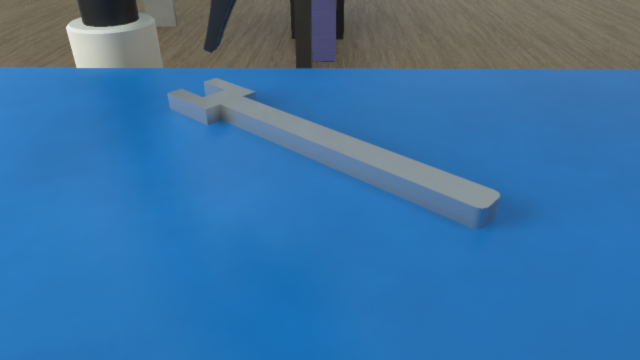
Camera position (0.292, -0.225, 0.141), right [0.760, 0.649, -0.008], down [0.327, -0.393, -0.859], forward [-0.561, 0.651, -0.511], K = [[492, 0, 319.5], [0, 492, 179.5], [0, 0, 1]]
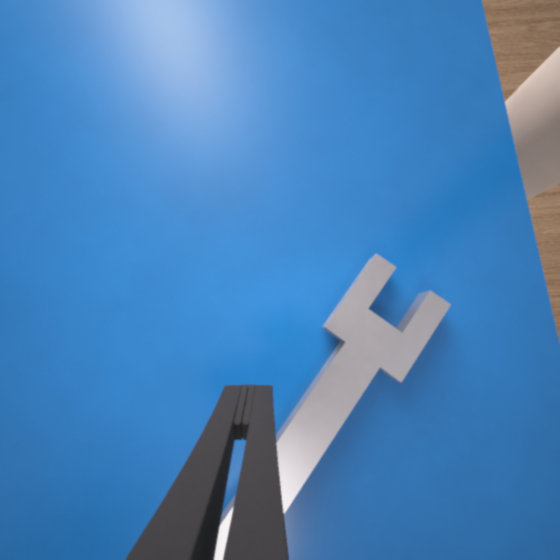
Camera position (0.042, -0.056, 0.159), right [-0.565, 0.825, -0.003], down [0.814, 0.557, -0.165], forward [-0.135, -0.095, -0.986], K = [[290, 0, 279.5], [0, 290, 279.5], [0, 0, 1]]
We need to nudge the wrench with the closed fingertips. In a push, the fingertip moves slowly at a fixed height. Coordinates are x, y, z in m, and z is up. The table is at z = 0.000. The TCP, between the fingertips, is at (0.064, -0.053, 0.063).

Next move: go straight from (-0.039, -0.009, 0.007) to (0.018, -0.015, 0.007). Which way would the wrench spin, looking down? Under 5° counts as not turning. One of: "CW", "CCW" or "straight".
straight
